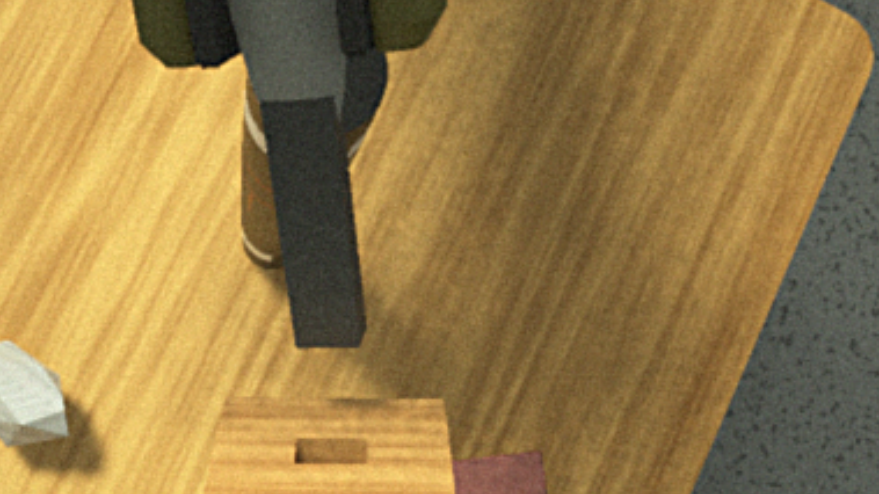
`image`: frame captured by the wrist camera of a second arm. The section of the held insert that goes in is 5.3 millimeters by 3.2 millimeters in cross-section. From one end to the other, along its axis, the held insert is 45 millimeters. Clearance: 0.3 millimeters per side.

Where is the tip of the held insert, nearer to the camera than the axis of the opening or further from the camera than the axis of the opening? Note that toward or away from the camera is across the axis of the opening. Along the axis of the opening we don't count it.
further

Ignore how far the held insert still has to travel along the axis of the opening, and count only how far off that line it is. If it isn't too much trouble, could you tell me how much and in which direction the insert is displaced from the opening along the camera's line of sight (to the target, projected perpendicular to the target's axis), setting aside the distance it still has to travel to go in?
2.9 mm away from the camera

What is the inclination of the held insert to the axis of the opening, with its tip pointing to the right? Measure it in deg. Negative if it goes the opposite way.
7

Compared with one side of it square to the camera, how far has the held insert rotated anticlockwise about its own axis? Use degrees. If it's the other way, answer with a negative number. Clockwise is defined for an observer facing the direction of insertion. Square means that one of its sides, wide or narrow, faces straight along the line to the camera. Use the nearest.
-15

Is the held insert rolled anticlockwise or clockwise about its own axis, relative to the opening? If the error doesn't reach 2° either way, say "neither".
clockwise

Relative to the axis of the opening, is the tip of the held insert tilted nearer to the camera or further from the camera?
nearer

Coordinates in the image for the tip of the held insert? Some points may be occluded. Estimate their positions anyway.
(331, 340)

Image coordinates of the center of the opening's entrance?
(331, 450)

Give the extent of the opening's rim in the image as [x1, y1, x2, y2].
[293, 438, 367, 464]

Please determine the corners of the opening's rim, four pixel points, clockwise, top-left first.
(296, 438), (367, 439), (367, 464), (293, 463)

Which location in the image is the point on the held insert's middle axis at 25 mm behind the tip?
(290, 16)

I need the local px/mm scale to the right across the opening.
12.1

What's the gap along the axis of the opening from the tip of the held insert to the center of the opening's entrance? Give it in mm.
8.8 mm

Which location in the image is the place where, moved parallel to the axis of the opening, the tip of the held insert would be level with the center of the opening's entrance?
(332, 432)

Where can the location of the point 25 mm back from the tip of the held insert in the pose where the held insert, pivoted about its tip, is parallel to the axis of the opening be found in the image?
(331, 17)
